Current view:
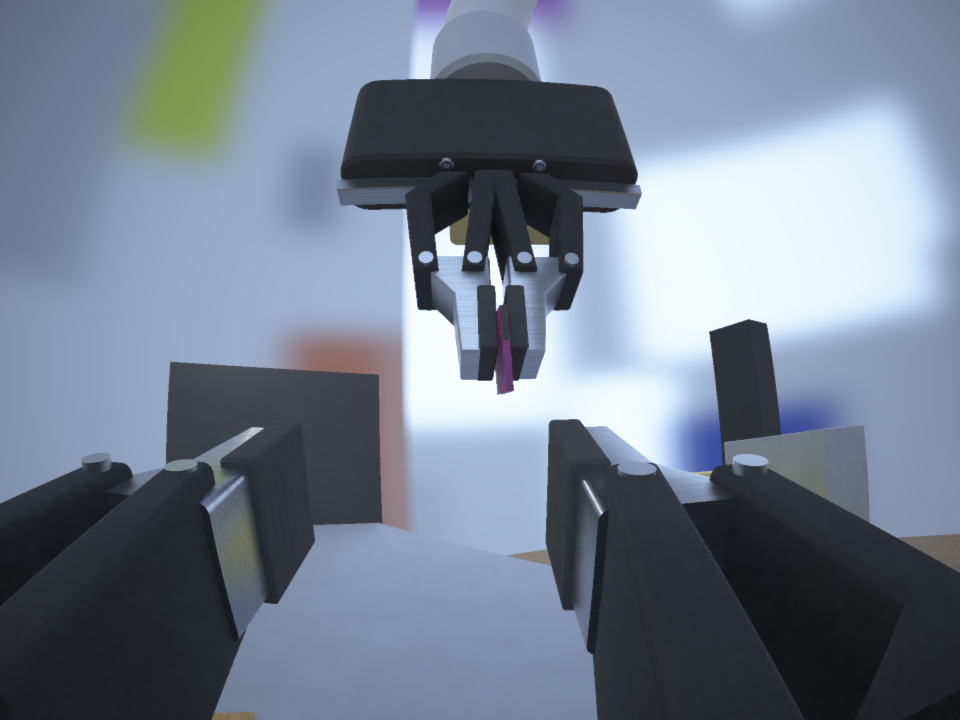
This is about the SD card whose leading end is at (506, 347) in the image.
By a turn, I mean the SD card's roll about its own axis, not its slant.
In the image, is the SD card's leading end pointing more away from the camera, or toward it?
toward

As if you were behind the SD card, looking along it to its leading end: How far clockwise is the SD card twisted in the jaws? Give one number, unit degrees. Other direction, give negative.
4
